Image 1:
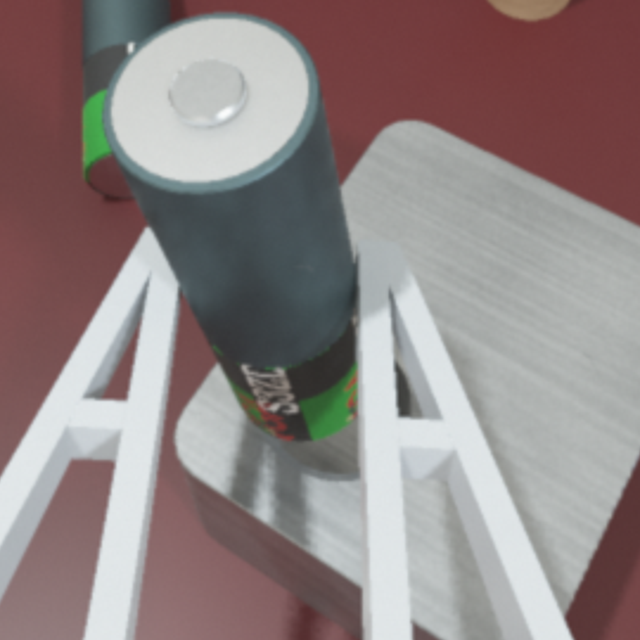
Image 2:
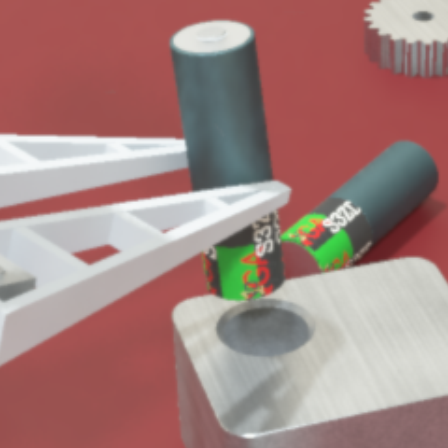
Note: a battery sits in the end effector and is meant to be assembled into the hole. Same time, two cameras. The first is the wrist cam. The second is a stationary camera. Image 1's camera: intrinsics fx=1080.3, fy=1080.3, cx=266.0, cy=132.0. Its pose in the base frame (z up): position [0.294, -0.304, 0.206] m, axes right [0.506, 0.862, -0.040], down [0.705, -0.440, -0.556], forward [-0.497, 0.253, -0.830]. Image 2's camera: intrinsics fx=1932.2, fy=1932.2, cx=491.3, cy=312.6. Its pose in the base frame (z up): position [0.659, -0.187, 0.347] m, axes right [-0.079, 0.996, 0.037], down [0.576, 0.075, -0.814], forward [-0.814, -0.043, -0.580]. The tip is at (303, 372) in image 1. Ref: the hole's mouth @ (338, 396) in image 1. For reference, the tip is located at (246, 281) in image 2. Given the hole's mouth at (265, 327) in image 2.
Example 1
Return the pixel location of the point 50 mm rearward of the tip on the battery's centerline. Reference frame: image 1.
(245, 202)
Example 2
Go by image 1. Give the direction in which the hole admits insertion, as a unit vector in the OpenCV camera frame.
[0.04, 0.56, 0.83]
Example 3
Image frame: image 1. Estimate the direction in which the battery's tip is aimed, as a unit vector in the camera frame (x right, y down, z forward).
[0.16, 0.55, 0.82]
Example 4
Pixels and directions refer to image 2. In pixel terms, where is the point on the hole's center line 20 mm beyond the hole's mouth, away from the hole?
(263, 265)
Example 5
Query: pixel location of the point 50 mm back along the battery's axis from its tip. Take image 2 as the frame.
(222, 110)
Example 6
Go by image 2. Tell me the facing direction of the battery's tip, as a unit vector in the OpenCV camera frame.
[0.06, 0.85, 0.52]
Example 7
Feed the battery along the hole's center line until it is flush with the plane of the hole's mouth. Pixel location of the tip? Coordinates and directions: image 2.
(248, 321)
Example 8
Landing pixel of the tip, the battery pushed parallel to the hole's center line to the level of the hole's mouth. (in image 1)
(304, 402)
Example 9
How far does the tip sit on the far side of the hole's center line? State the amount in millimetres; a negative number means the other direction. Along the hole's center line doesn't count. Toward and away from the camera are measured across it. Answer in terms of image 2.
2.9
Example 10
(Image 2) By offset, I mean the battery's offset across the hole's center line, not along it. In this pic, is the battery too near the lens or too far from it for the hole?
Too far
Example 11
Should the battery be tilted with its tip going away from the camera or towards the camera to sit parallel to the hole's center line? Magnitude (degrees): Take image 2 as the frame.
away, 5°
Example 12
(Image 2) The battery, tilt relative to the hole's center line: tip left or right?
right
